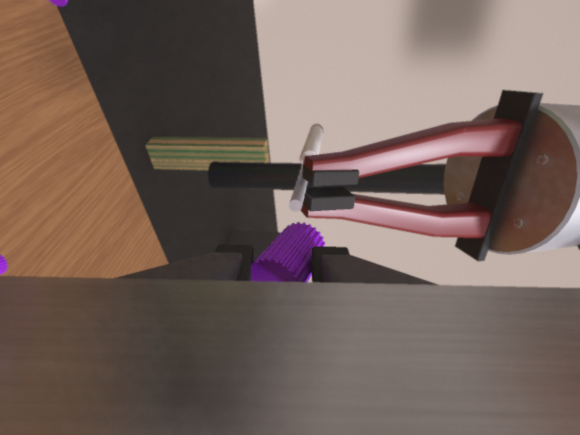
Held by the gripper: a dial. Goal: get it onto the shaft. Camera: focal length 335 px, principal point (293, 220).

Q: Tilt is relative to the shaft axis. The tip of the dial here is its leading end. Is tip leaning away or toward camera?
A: toward
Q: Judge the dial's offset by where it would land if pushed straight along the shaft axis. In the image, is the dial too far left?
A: No
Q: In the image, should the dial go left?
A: Yes
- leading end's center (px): (303, 243)
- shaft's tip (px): (295, 205)
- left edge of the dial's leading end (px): (283, 235)
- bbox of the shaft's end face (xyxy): [288, 199, 301, 211]
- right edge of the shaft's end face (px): (301, 207)
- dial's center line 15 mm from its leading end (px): (284, 268)
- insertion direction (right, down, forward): [0.11, -0.42, 0.90]
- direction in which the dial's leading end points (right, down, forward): [0.36, -0.40, 0.84]
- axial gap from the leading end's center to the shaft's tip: 30 mm
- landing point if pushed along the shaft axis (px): (309, 207)
